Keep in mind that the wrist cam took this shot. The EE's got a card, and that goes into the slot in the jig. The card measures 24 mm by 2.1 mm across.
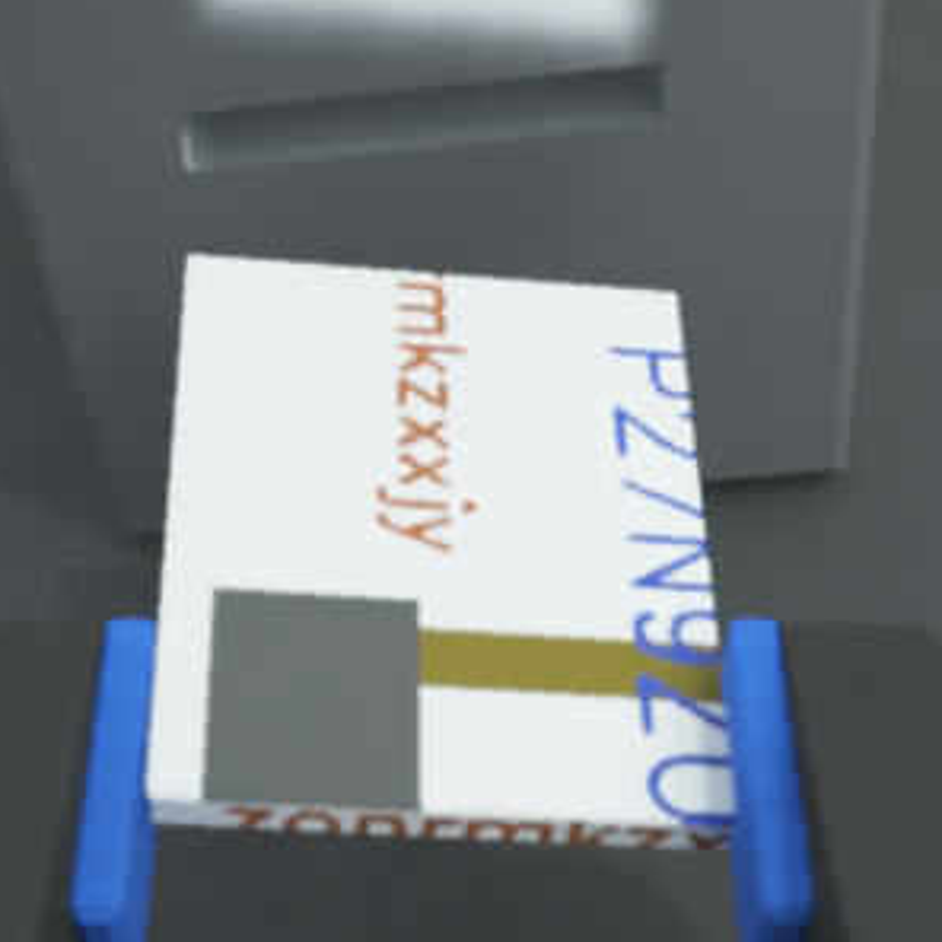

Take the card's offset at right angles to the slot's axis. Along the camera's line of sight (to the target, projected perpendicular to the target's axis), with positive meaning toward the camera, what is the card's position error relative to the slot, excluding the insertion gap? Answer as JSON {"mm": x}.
{"mm": -2.0}

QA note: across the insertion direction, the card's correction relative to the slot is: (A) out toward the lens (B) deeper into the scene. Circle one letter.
A

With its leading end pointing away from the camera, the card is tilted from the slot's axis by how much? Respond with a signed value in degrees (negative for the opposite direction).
-2

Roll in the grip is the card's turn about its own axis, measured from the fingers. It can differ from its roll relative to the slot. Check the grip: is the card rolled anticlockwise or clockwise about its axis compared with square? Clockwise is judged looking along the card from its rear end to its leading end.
Clockwise

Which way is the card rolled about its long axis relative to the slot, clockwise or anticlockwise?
Clockwise

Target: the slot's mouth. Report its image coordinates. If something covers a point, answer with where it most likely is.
(422,118)

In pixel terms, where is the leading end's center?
(432,288)

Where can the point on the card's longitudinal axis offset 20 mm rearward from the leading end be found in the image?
(439,598)

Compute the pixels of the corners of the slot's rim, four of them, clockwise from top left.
(174,114), (667,62), (668,122), (188,172)

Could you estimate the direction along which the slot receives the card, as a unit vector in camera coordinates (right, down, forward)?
[-0.02, -0.80, 0.59]

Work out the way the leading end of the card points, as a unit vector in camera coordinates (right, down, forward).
[-0.02, -0.83, 0.56]

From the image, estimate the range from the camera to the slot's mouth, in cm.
11.2 cm

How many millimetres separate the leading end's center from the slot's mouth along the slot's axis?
11.3 mm

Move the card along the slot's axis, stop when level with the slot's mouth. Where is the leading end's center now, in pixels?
(428,150)
